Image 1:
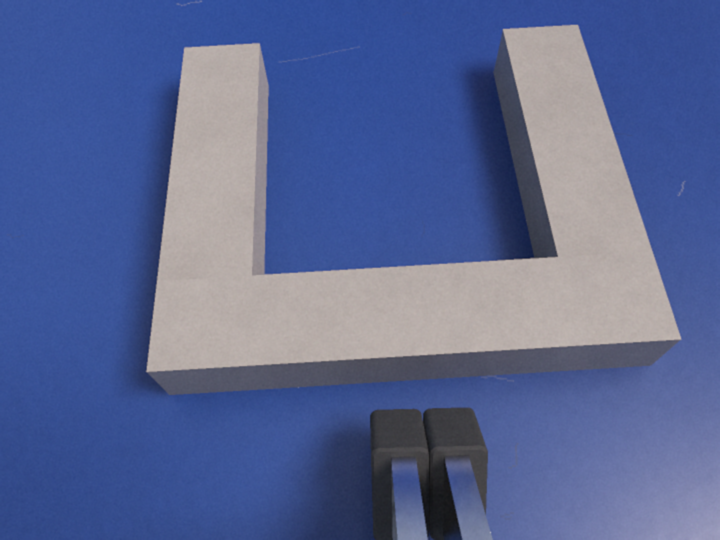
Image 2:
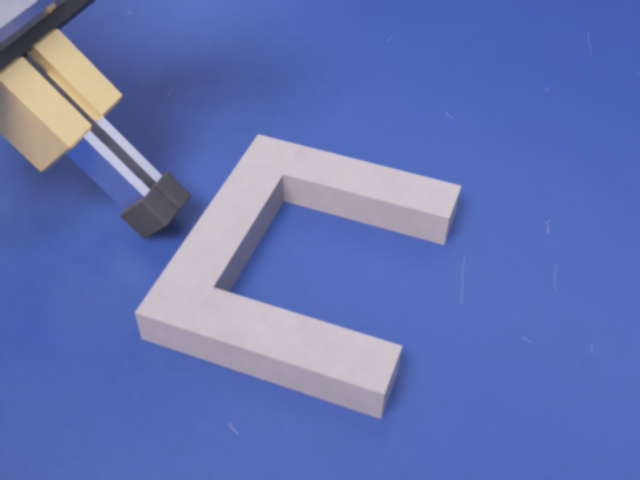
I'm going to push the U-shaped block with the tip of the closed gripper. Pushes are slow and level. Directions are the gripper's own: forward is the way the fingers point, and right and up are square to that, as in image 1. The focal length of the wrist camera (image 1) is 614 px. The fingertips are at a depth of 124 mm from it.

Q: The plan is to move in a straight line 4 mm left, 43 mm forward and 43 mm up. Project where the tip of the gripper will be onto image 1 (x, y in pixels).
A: (389, 202)

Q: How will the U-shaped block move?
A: It slides along with almost no turn.

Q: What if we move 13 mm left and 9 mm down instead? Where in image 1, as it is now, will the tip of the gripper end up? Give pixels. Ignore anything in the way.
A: (356, 489)

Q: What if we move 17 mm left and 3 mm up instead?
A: (335, 441)
